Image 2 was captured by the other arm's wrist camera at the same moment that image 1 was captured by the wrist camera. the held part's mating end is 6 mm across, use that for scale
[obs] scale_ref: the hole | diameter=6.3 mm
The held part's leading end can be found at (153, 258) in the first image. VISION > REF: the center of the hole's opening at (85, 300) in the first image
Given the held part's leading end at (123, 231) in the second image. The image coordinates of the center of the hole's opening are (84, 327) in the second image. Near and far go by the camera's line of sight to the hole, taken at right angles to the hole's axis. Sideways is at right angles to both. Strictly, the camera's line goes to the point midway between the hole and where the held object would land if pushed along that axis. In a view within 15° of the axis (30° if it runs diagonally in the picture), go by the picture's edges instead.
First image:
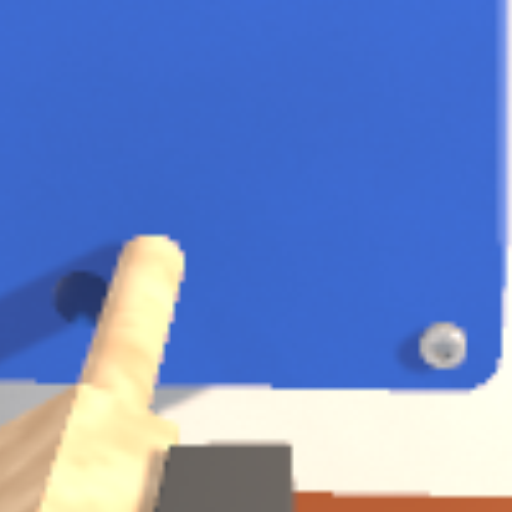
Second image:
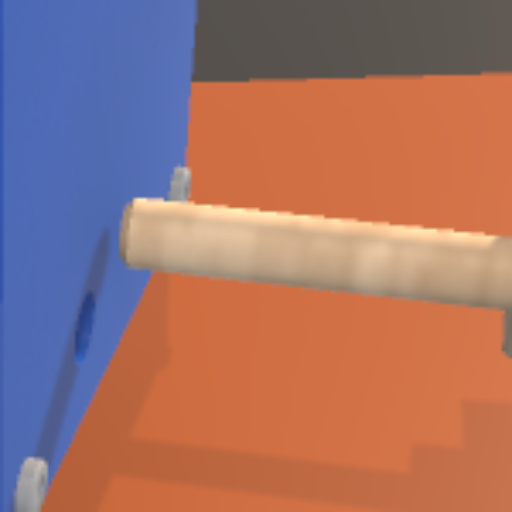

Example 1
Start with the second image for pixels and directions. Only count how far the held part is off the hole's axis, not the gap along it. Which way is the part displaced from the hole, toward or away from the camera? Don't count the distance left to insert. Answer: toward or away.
away

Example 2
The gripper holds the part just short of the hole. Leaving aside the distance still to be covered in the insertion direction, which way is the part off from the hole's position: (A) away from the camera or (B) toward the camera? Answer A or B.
A

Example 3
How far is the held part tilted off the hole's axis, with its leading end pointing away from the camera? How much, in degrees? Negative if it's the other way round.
-4

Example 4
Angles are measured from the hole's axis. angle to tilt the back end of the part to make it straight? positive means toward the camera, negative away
+4°

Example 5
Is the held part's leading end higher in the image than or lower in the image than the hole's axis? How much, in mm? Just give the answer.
Higher, 8 mm

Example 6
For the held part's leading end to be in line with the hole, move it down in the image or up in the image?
Down

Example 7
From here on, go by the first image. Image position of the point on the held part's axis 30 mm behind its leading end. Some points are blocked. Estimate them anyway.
(98, 446)

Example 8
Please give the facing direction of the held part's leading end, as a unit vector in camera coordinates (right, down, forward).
[-0.02, -0.37, 0.93]

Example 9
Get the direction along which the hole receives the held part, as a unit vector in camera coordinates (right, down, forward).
[0.07, -0.37, 0.92]

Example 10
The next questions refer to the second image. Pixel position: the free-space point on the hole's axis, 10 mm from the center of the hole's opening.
(202, 347)

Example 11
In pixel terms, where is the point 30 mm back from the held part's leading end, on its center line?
(484, 271)

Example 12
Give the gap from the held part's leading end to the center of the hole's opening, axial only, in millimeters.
1 mm

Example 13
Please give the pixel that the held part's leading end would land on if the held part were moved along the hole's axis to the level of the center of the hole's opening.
(109, 229)

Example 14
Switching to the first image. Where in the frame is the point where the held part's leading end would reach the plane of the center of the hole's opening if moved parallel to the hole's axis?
(156, 252)
